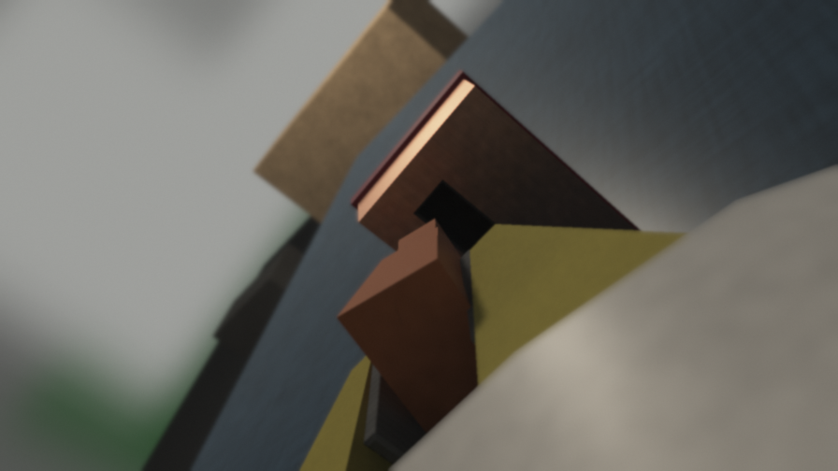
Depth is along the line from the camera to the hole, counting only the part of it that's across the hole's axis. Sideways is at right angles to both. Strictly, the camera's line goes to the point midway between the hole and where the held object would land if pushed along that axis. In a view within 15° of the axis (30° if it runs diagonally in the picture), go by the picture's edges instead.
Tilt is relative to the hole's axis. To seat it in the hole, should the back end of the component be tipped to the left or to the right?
right
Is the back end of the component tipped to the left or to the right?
left
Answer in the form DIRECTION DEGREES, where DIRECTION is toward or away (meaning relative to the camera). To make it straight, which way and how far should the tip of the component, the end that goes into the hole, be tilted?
away 2
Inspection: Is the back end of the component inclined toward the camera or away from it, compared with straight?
The back end is inclined 2° away from the camera.
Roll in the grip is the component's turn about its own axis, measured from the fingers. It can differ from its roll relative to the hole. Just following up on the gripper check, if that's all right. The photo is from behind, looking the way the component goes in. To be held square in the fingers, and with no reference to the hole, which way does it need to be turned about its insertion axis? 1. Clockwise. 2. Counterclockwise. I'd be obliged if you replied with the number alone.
2
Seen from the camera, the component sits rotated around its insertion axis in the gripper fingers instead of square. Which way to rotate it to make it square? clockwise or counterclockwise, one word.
counterclockwise
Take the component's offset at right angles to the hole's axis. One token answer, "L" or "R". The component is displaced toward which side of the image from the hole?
L
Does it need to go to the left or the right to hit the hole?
right
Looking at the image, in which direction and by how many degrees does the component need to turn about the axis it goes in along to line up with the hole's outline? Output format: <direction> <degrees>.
counterclockwise 17
